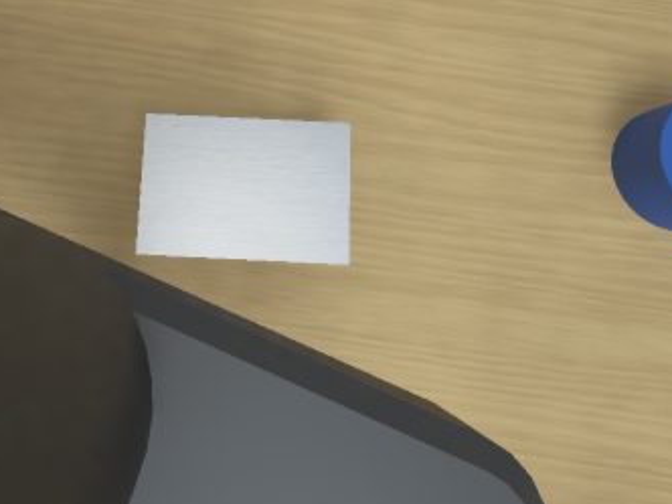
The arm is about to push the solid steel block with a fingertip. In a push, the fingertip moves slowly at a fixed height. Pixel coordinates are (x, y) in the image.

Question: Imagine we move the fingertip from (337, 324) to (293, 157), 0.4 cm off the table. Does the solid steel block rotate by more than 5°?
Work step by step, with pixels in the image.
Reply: In the image, it goes mostly up.
The center of mass is at (243, 191).
The push's line passes right of the center of mass.
Pushing up, right of the center of mass, turns it counterclockwise.
Answer: Yes
